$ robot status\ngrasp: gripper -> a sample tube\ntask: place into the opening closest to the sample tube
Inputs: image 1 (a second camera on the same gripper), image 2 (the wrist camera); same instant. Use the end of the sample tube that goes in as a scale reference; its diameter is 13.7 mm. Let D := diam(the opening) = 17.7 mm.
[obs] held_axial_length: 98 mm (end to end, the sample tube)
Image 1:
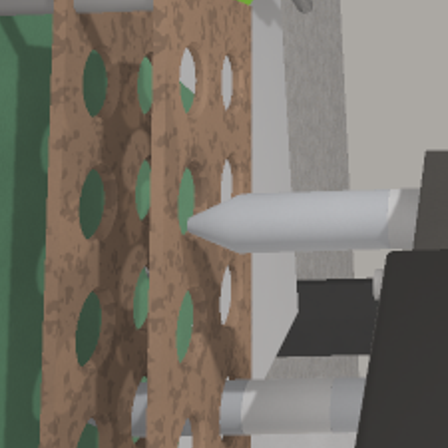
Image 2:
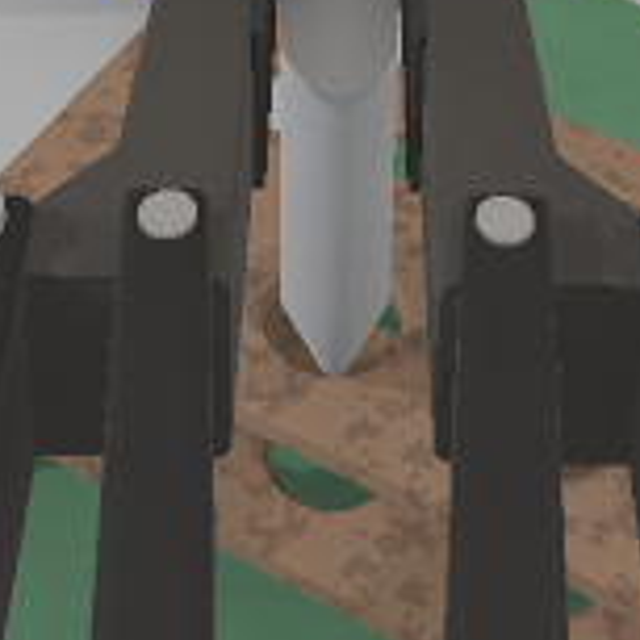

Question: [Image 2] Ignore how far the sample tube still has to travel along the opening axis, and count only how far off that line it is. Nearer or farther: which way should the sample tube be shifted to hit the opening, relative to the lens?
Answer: Farther
